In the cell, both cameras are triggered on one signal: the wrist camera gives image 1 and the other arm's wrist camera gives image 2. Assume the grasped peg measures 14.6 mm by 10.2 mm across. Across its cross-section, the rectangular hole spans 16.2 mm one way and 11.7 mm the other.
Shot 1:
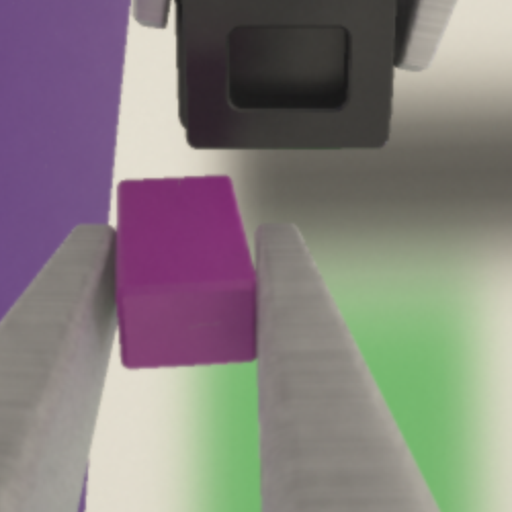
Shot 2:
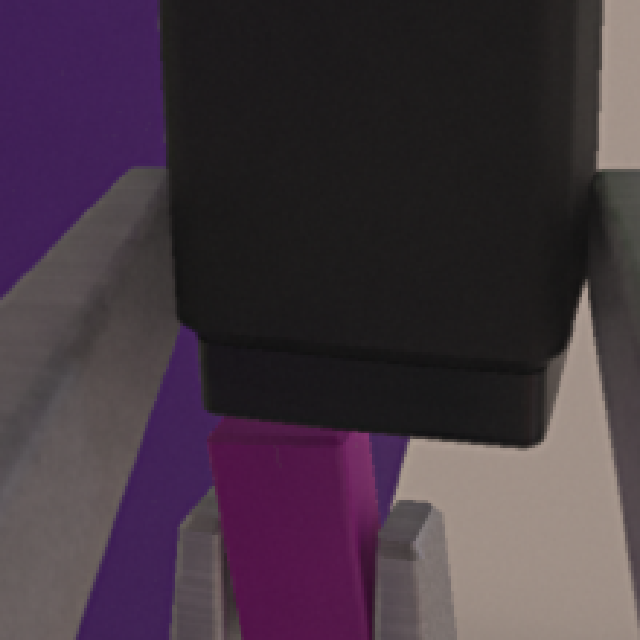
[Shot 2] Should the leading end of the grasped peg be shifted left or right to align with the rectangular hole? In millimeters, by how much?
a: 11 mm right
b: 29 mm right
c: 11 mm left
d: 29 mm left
a

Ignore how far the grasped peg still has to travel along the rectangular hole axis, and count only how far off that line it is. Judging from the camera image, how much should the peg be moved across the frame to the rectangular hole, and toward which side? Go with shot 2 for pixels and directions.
11 mm toward the right

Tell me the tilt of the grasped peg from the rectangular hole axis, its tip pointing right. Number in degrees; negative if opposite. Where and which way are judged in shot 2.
-5

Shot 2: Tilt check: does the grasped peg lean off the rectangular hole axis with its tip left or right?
Left

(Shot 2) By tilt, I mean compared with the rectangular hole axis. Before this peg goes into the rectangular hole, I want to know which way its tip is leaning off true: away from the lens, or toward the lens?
Away from the lens

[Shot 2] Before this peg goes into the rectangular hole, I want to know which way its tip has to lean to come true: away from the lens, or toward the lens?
Toward the lens

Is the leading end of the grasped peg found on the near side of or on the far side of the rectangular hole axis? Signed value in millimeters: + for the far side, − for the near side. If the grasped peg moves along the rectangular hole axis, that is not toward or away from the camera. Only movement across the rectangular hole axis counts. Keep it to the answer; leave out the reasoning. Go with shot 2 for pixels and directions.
18

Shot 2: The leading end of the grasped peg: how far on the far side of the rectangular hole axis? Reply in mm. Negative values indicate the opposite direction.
18

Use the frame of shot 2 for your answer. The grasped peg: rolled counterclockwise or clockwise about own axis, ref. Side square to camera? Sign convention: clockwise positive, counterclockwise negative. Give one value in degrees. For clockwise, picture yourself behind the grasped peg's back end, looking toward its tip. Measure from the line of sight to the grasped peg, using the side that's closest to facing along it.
-21

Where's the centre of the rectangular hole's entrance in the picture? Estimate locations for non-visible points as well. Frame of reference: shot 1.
(289, 69)

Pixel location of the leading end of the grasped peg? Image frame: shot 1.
(175, 211)

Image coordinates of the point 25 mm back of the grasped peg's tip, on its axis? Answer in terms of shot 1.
(186, 310)

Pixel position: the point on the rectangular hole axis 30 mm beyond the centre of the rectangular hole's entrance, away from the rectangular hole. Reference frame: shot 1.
(301, 165)

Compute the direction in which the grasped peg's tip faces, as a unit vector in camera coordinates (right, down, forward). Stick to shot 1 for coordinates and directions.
[-0.09, -0.38, 0.92]

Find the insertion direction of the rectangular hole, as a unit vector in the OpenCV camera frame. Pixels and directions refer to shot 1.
[0.01, -0.43, 0.90]

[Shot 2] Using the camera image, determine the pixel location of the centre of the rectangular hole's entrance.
(397, 368)

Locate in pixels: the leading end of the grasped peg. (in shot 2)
(286, 416)

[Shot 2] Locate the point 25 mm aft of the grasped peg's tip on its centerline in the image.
(316, 621)

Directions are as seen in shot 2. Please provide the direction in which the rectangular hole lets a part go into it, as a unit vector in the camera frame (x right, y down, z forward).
[0.01, -0.96, -0.28]

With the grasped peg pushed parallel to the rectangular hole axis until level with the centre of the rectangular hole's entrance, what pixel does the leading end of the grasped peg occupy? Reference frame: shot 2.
(280, 289)

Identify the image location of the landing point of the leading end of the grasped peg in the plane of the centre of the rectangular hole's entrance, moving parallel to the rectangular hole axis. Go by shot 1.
(181, 163)

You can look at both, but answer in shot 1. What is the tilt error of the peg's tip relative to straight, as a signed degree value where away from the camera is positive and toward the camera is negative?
+3°

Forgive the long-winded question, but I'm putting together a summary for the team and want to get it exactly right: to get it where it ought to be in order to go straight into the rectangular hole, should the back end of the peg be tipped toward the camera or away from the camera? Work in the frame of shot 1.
Away
